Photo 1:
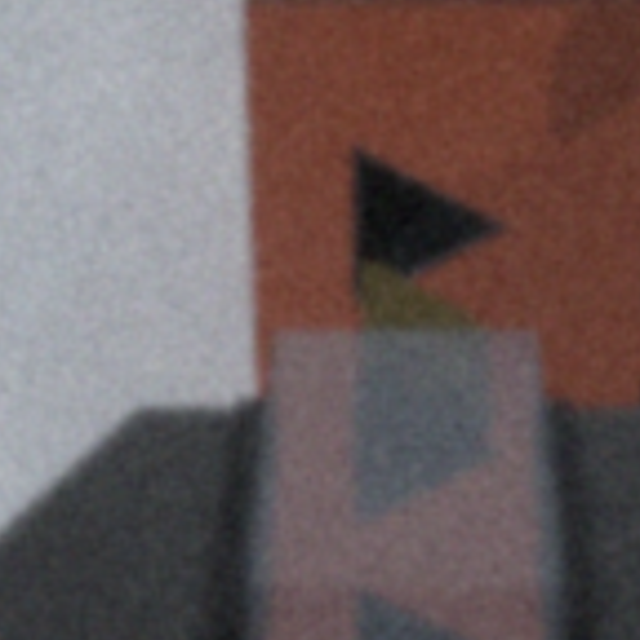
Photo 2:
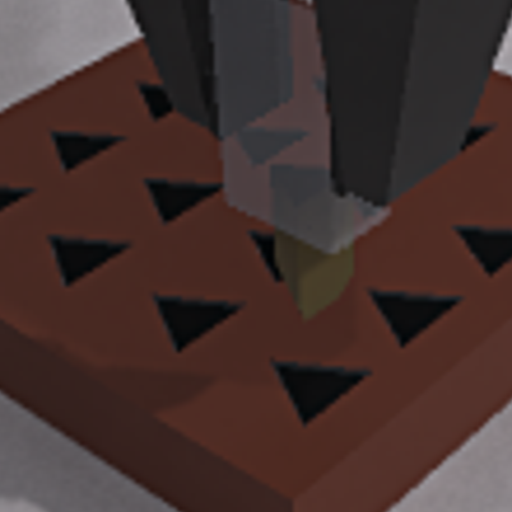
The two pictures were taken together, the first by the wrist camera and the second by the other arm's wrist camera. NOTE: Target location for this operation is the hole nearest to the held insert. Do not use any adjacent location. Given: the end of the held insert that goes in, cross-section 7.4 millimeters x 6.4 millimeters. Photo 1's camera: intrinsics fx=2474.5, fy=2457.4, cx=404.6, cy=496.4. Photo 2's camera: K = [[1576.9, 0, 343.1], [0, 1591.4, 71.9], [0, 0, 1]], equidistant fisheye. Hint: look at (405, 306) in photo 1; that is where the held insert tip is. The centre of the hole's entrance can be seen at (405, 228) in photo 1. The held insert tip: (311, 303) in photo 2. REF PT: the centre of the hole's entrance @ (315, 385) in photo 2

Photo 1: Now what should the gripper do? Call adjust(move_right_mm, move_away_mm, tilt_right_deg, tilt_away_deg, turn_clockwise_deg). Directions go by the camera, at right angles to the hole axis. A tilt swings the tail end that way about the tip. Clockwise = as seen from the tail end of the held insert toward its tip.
adjust(0.0, 0.0, 0, 0, 0)
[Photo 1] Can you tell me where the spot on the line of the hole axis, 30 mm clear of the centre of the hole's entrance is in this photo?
(405, 500)
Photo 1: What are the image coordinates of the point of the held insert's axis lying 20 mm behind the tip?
(405, 499)
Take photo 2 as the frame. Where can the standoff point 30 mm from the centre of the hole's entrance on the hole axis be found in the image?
(302, 115)
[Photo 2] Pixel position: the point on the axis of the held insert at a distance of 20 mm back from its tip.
(302, 116)
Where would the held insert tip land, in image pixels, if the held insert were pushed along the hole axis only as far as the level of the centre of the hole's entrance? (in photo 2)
(315, 385)
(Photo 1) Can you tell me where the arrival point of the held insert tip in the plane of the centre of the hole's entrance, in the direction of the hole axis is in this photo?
(405, 228)
